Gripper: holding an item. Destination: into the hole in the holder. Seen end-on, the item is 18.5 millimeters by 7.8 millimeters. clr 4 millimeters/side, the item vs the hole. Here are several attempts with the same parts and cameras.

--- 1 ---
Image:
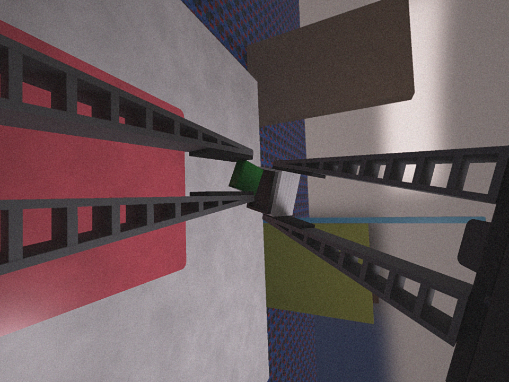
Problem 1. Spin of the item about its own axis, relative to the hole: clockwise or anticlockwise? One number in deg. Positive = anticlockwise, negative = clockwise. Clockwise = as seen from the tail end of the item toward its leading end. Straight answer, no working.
0
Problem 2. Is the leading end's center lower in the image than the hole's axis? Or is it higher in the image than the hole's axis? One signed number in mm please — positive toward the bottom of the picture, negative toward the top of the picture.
-5.4
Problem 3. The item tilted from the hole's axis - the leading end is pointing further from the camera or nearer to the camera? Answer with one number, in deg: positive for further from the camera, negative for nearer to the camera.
1
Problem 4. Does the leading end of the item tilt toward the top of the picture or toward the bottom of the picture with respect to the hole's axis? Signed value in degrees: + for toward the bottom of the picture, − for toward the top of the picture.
12
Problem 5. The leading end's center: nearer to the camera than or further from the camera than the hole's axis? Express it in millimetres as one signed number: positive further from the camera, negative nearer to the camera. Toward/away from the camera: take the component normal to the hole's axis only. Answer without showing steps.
-0.5

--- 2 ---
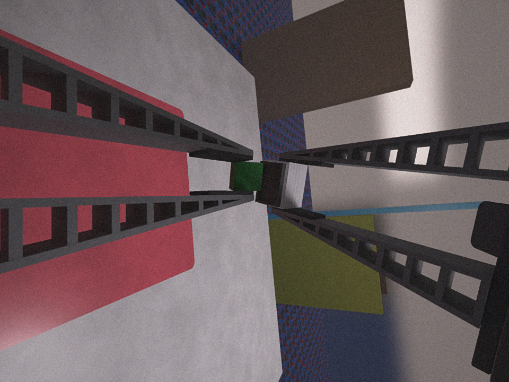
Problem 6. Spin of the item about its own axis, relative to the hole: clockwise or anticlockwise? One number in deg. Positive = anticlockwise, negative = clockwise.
-1
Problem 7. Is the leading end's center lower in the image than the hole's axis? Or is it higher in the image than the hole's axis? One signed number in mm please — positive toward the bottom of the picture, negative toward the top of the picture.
-4.4
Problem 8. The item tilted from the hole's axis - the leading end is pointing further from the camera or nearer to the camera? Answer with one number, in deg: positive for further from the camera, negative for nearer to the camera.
-17
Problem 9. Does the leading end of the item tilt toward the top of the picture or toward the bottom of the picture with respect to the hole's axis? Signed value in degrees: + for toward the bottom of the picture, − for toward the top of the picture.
-2
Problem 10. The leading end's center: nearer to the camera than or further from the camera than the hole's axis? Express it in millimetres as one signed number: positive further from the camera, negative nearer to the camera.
0.9

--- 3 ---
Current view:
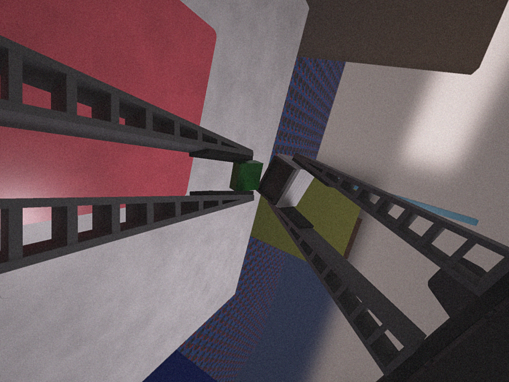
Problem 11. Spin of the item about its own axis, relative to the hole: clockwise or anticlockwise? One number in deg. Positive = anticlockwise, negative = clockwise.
15
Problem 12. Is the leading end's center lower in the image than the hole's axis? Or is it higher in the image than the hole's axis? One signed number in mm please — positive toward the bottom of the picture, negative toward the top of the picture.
-3.0
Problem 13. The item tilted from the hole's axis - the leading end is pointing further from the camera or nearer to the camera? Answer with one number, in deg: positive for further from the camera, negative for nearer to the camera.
-5
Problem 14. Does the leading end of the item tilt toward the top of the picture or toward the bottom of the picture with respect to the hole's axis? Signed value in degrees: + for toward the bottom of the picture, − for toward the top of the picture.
-6
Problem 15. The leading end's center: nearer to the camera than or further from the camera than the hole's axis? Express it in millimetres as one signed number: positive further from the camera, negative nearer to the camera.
4.8

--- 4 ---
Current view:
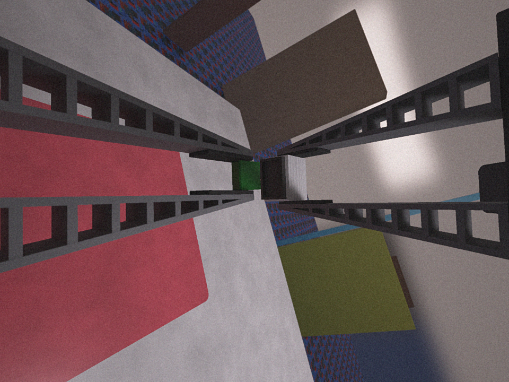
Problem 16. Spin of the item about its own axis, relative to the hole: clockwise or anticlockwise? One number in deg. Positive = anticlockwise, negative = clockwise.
-1
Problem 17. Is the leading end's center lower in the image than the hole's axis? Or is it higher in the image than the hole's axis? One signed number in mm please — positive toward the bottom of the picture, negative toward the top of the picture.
-1.0
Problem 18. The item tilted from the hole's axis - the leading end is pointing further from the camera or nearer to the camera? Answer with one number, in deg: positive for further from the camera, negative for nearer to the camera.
0
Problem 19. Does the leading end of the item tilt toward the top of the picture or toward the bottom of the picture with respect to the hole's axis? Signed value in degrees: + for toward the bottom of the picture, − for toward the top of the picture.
-2
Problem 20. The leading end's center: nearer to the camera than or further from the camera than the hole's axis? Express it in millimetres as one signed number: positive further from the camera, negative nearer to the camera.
3.2

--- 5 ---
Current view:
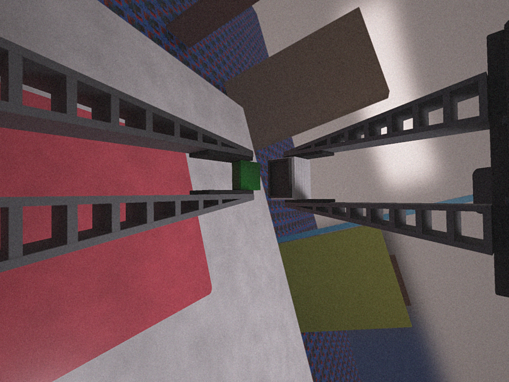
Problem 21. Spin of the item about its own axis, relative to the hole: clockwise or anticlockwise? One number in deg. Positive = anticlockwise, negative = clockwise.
0
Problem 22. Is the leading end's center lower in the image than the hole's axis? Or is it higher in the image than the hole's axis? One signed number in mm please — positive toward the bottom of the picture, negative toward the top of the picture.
0.0
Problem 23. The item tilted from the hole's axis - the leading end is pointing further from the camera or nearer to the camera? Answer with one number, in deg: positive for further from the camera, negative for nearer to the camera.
0
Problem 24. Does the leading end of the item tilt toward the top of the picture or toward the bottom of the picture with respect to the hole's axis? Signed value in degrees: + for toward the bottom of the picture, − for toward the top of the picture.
0
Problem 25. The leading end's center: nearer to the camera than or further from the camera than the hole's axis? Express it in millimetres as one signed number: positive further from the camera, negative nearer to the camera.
0.0

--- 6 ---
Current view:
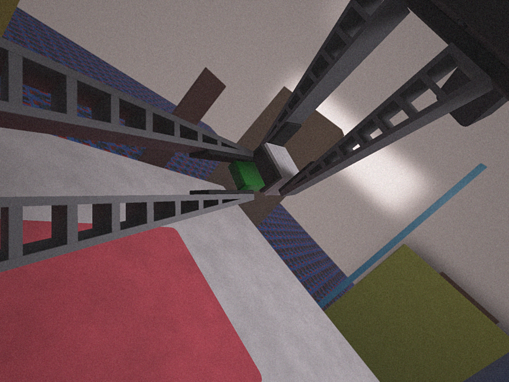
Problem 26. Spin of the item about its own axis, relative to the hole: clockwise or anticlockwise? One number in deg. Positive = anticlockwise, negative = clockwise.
-2
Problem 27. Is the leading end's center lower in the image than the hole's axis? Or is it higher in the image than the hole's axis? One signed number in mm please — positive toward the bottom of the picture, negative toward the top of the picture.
6.2
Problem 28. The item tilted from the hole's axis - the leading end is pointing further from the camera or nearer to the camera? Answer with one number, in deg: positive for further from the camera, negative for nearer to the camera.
0
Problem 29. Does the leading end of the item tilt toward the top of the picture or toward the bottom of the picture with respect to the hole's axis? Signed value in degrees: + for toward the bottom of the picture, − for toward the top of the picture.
0
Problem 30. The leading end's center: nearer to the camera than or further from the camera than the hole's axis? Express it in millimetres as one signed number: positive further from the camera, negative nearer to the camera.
-5.6

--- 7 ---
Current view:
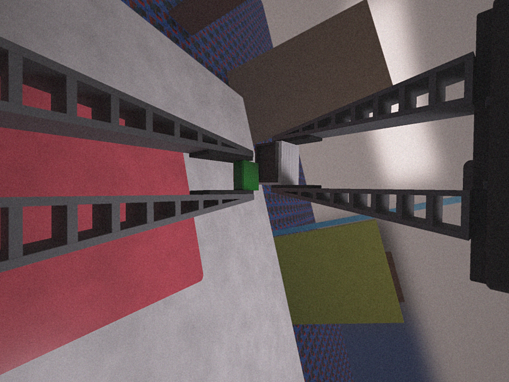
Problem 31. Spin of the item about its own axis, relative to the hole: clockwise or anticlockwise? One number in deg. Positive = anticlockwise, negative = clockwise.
2
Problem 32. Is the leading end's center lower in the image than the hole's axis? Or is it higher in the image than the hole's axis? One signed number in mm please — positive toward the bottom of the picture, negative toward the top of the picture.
11.3
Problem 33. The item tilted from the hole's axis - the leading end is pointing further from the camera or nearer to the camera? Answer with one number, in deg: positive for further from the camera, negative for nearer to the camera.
10
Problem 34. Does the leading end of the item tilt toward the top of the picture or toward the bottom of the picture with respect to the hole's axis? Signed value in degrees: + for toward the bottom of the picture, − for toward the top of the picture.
2
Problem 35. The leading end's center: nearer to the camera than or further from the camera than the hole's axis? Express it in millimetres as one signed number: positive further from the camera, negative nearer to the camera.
-6.1

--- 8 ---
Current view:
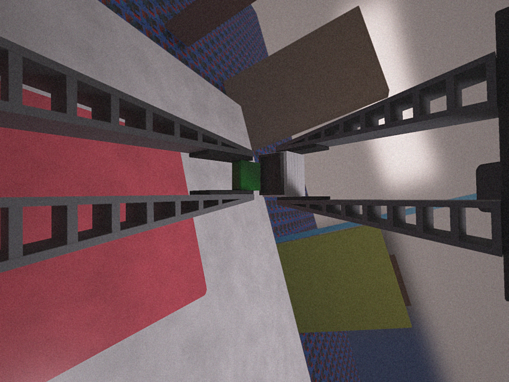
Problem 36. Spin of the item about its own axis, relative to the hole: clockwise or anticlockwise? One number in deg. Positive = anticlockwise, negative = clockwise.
0
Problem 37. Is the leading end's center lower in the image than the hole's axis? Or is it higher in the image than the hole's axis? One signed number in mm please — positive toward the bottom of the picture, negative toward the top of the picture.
2.9
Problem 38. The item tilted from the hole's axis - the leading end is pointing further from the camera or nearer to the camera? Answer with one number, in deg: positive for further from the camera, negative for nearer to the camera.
0
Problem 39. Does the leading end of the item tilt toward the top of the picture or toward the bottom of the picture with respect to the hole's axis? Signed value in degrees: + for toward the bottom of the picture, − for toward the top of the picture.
1
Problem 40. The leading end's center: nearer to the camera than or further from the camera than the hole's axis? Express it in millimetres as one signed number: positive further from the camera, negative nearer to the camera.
1.2
